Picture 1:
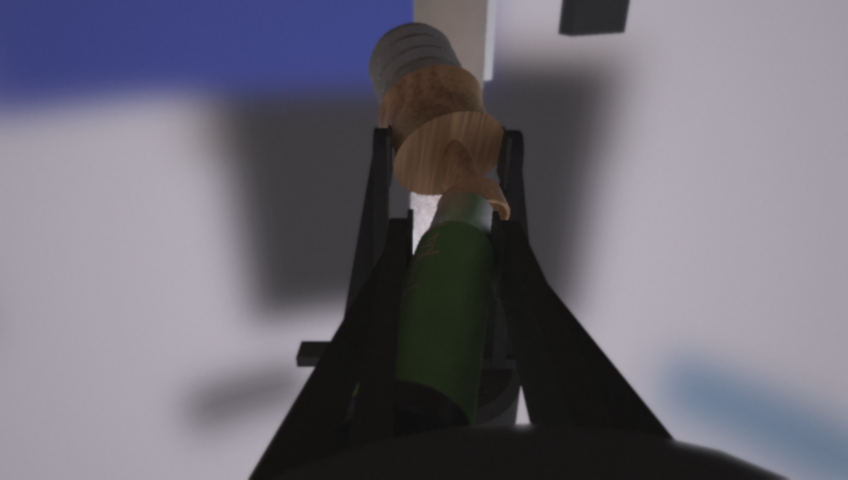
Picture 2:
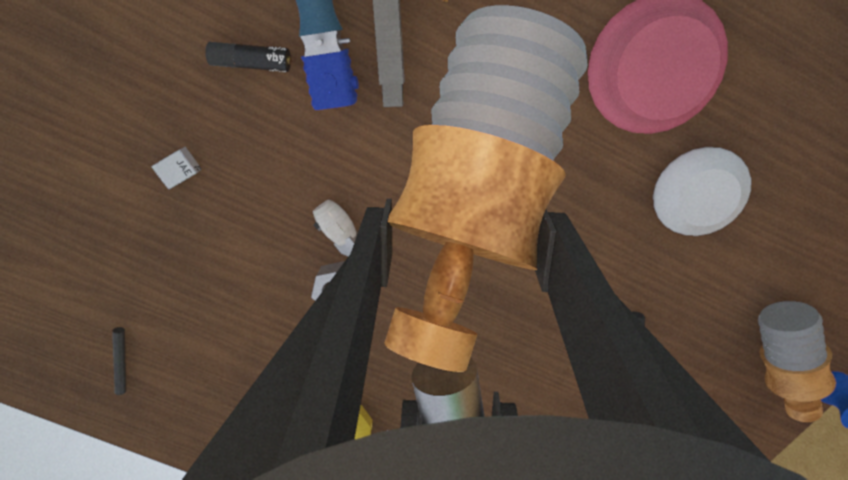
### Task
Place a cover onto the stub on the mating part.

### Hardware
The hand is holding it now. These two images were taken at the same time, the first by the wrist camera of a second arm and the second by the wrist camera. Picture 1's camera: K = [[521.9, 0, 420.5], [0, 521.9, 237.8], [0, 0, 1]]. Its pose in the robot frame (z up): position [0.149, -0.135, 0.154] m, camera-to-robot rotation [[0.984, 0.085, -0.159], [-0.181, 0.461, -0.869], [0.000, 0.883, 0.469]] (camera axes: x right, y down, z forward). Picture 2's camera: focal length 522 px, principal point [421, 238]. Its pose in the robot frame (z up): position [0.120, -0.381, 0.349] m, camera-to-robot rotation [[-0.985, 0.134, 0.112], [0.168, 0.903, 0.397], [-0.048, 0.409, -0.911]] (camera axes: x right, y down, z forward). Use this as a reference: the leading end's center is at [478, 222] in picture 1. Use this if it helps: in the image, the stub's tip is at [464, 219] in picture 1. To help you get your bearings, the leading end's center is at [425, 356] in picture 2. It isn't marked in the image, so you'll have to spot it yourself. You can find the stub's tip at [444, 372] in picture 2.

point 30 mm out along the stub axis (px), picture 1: [473, 187]
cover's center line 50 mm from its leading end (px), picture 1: [436, 123]
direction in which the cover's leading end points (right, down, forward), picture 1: [0.27, 0.79, -0.54]
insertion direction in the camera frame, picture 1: [-0.18, 0.42, -0.89]
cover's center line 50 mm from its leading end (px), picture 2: [479, 182]
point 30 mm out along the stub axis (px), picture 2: [427, 284]
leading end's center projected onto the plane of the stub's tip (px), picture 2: [431, 386]
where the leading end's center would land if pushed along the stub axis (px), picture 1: [475, 235]
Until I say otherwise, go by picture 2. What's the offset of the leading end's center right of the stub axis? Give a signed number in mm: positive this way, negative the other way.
-4.4
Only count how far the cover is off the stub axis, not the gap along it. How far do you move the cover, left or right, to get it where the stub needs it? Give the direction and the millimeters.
4.4 mm right
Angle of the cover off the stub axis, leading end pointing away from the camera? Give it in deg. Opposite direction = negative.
-28
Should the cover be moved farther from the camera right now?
Yes
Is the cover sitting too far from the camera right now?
No
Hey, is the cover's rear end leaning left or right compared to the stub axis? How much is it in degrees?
right, 29°
